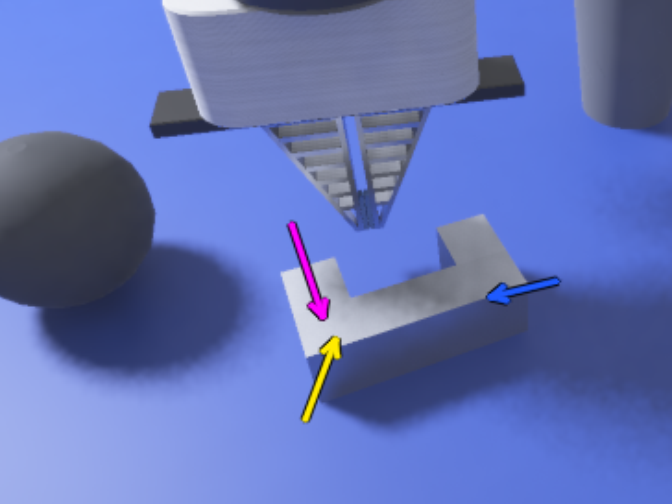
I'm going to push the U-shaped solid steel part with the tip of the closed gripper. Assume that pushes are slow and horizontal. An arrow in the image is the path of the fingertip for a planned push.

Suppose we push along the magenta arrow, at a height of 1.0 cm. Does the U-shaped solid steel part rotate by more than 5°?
Yes.

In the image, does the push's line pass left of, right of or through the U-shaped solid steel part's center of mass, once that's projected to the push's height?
Left of it

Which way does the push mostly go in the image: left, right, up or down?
down

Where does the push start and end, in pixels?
From [291, 224] to [322, 316]
